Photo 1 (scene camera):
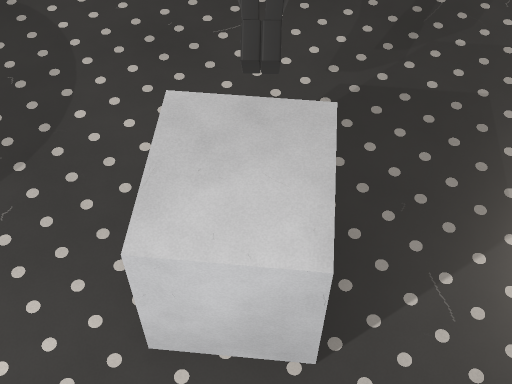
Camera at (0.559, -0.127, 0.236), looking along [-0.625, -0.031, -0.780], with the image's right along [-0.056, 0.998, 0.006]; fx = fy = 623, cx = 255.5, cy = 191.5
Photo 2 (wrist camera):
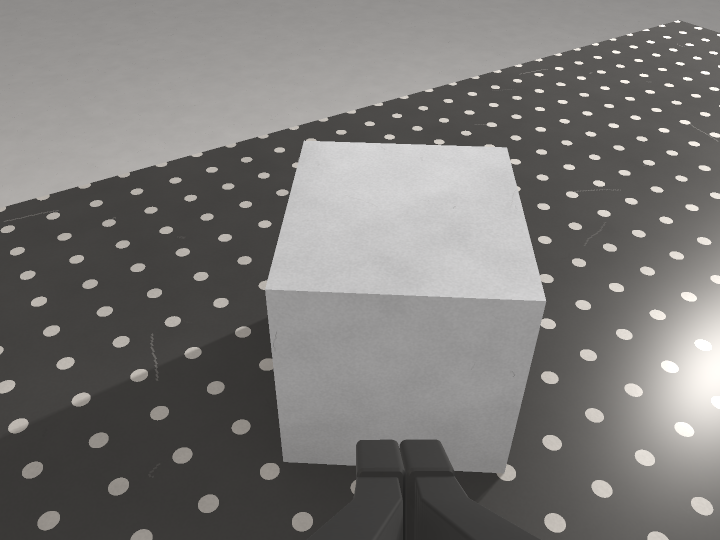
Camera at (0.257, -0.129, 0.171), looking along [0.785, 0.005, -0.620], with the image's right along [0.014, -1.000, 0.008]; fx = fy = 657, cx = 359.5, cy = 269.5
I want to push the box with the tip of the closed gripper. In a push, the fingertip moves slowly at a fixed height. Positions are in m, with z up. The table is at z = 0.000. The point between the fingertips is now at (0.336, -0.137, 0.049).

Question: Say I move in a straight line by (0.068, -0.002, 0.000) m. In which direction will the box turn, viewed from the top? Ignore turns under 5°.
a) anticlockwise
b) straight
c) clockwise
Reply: b

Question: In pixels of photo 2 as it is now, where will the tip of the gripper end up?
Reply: (399, 290)
